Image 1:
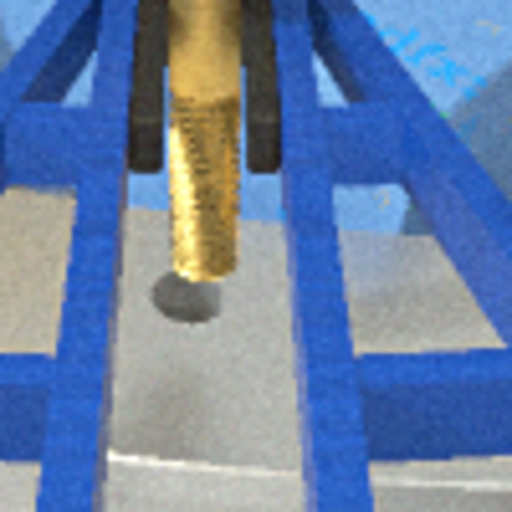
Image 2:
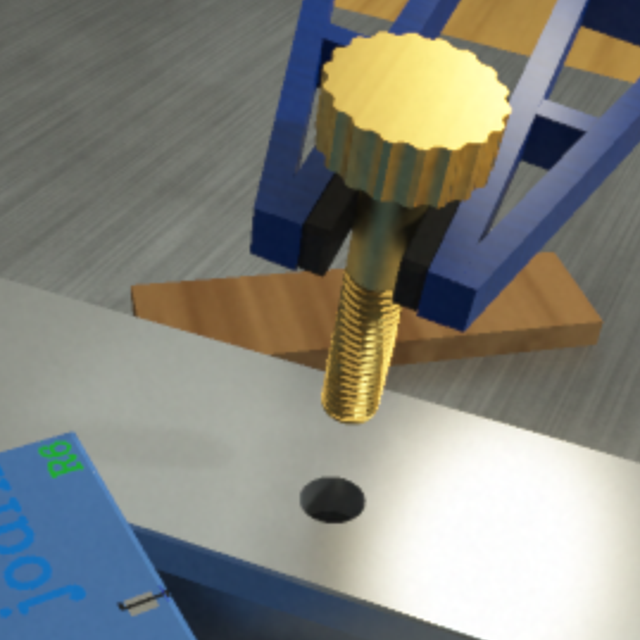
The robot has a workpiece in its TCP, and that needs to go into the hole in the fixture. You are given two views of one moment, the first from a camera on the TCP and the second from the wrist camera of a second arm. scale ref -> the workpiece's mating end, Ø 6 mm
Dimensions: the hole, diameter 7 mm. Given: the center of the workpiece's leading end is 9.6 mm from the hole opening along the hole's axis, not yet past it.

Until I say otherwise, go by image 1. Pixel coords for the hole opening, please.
(188, 296)
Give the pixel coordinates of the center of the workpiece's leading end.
(204, 262)
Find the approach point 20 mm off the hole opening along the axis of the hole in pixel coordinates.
(216, 143)
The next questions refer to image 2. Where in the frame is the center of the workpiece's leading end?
(349, 403)
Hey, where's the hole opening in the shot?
(332, 499)
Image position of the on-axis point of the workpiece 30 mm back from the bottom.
(400, 166)
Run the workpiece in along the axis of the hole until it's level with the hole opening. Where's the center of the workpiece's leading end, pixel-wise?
(343, 471)
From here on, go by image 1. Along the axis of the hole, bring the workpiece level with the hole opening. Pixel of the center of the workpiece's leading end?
(191, 331)
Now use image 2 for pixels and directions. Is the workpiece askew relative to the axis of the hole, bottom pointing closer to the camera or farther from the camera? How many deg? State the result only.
farther, 10.2°
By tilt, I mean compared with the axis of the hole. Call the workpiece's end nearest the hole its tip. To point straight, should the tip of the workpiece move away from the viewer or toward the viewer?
toward
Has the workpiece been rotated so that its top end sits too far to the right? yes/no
yes
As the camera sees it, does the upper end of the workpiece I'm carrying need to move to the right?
No
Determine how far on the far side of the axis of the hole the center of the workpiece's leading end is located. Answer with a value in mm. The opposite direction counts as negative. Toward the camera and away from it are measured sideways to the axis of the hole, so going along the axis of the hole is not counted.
+4
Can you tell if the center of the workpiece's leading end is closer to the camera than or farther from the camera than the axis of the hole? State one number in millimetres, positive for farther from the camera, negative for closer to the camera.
+4
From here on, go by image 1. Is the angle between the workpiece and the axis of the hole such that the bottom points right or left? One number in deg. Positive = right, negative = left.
+8.3
